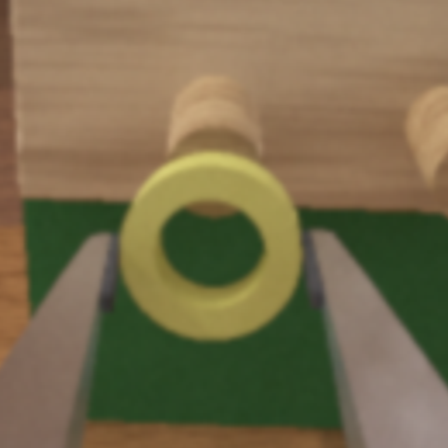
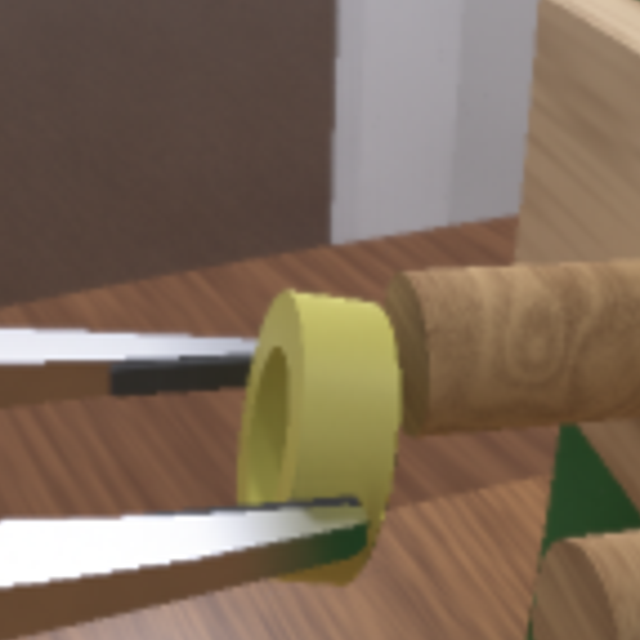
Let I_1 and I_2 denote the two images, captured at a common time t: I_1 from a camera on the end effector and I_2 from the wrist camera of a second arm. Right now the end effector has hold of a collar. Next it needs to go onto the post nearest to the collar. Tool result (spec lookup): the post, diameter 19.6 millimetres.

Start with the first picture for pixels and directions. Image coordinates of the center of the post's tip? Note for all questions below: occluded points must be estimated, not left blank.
[214, 172]

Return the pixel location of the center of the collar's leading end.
[213, 237]

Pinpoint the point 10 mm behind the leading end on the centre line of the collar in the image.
[210, 253]

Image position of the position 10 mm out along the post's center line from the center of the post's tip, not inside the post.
[214, 193]

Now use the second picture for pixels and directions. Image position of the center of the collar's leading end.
[355, 444]

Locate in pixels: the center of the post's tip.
[405, 354]

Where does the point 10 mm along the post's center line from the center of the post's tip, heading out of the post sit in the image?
[321, 360]

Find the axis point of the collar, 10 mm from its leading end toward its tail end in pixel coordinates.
[274, 435]

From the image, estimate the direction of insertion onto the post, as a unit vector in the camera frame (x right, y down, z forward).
[0.98, -0.09, 0.16]

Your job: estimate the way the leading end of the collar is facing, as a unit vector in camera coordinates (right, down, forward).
[0.97, 0.10, 0.21]

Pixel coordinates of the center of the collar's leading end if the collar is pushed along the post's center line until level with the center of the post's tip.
[399, 440]

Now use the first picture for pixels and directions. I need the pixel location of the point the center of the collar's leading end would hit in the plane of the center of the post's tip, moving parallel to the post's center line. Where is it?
[213, 225]

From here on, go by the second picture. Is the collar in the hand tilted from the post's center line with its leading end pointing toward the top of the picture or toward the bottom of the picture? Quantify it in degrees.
11 degrees down

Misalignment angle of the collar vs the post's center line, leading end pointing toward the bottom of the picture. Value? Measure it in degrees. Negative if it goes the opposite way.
+11

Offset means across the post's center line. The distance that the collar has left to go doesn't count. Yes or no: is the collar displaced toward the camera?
No

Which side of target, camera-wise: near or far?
Far.
